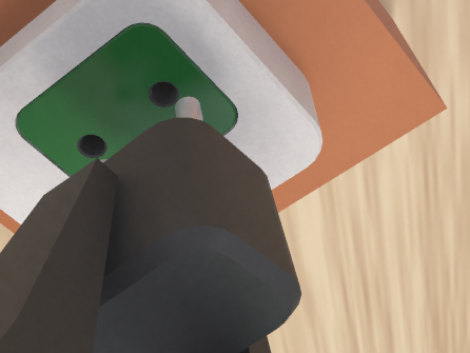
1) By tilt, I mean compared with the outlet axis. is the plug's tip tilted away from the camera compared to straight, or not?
no

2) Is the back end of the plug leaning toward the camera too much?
No

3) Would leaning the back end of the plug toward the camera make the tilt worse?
No

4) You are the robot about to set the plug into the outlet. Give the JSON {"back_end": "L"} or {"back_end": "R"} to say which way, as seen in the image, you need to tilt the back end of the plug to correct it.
{"back_end": "L"}

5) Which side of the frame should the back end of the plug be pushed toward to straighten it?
Left

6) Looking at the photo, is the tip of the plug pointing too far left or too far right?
It's pointing too far left.

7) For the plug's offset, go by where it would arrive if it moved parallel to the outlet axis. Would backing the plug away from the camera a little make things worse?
No

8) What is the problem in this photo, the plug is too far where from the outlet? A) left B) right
B

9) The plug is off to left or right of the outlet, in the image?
Right
